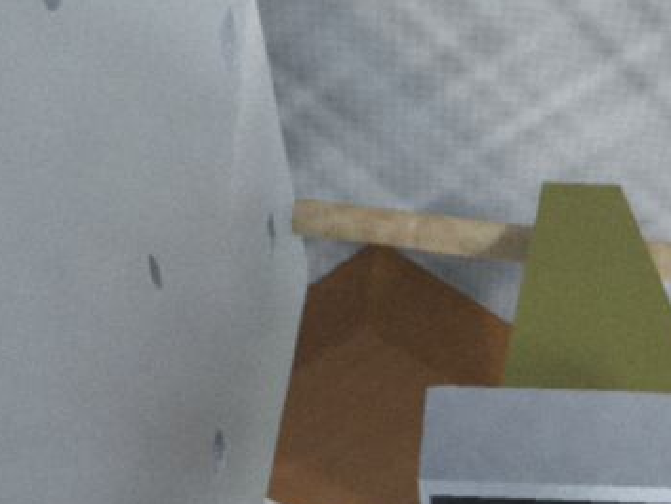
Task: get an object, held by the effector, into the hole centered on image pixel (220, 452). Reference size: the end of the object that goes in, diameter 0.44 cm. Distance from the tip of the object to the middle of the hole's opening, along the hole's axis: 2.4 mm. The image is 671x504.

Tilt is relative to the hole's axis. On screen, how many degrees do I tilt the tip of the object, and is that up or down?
5°, down

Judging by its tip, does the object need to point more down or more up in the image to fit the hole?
down

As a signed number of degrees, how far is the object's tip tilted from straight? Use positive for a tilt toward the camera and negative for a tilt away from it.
-3°

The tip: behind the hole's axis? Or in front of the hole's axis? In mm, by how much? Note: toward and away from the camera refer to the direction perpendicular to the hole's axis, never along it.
behind, 20.0 mm

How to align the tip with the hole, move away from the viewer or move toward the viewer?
toward

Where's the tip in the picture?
(296, 216)

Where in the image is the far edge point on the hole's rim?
(226, 449)

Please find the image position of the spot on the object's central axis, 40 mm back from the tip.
(629, 256)

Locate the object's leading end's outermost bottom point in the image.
(294, 234)

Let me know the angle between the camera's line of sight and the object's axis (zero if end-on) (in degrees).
75°

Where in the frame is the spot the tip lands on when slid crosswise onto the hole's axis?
(244, 452)

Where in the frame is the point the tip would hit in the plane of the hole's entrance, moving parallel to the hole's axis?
(276, 215)

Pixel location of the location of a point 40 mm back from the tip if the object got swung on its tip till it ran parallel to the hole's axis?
(630, 228)
